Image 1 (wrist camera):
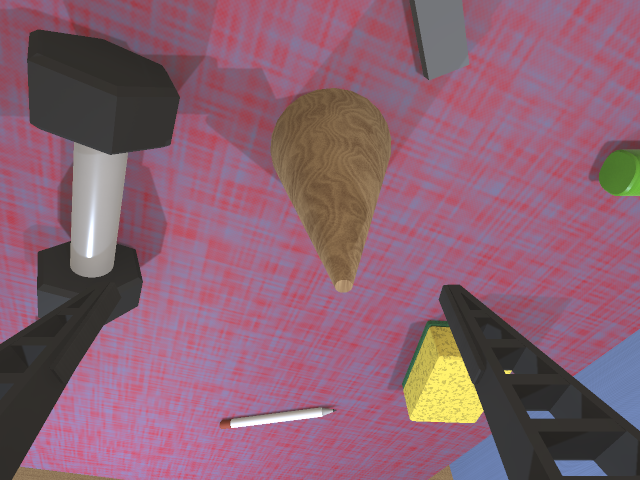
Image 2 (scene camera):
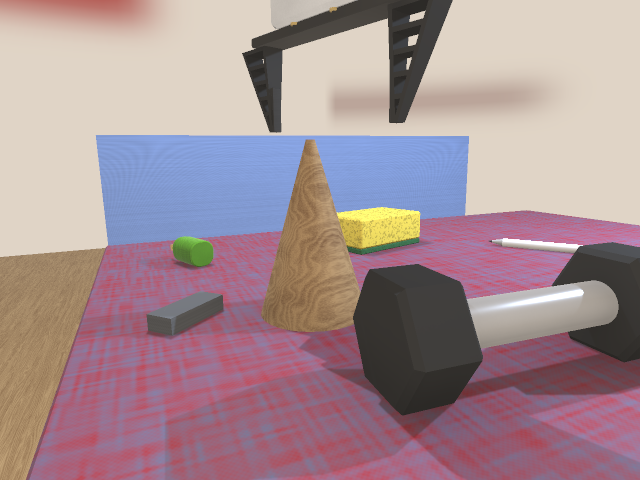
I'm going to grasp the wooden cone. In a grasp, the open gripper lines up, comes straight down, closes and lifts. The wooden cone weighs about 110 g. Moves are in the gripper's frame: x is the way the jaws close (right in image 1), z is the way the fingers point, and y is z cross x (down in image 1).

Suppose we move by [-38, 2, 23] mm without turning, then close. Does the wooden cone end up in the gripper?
No.

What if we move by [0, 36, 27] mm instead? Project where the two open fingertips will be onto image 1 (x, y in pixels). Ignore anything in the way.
[174, 305] and [404, 306]

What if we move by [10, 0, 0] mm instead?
[151, 289] and [471, 291]

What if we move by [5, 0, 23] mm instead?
[162, 245] and [436, 248]

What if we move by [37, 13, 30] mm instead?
[256, 260] and [501, 262]
